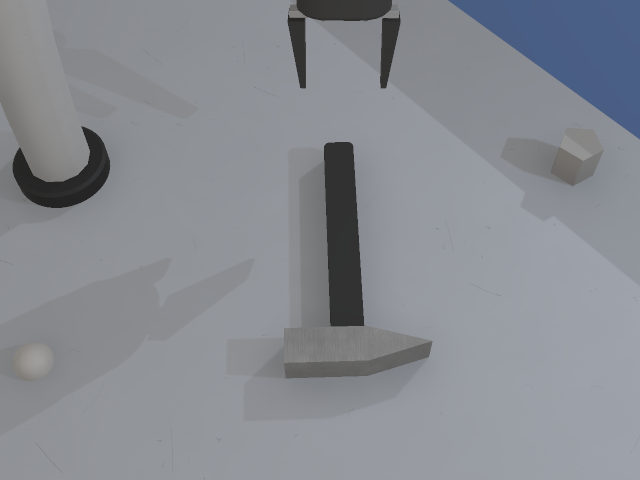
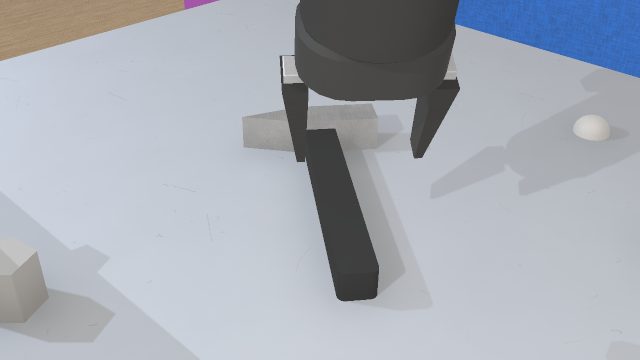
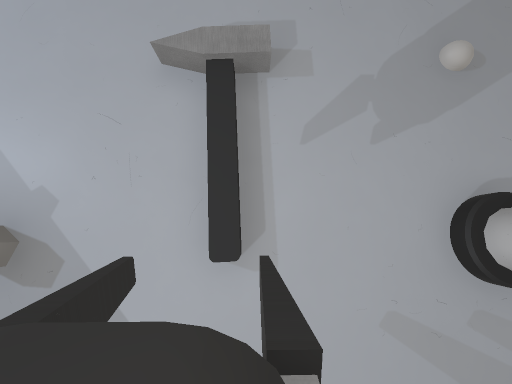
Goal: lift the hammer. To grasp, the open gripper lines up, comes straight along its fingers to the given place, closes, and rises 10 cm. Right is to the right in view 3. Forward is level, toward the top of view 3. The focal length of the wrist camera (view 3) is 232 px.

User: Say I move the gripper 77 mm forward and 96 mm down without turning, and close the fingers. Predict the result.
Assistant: It swings in the fingers, since they grip too far from its center of mass.

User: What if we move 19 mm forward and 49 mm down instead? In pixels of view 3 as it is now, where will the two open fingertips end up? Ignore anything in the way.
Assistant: [170, 232] and [257, 231]

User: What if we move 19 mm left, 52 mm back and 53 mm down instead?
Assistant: [139, 333] and [231, 332]

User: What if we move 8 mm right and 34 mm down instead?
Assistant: [173, 260] and [270, 260]

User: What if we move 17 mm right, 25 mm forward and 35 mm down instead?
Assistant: [188, 223] and [282, 222]
